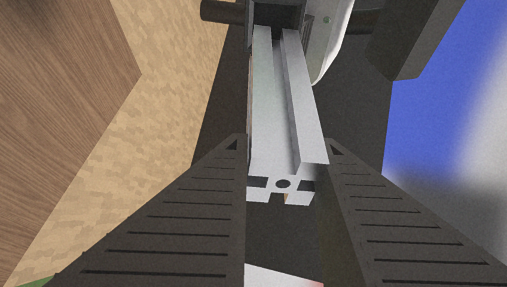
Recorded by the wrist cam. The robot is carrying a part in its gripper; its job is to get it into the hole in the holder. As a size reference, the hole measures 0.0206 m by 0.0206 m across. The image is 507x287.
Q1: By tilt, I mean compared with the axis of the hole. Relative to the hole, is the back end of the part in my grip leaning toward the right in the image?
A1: Yes

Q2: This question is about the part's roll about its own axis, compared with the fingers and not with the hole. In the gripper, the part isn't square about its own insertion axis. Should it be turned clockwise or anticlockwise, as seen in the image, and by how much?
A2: anticlockwise, 3.6°

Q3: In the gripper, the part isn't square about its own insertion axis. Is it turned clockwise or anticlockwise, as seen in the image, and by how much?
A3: clockwise, 3.6°

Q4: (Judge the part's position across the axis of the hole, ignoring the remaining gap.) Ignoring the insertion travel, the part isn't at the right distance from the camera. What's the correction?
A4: Bring it closer to the camera.

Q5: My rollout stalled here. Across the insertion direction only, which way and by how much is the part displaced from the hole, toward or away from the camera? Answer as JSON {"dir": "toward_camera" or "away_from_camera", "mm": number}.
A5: {"dir": "away_from_camera", "mm": 4}

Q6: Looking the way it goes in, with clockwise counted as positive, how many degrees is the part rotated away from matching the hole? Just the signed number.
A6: +3.6

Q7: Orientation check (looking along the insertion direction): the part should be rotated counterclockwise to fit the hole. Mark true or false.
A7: True
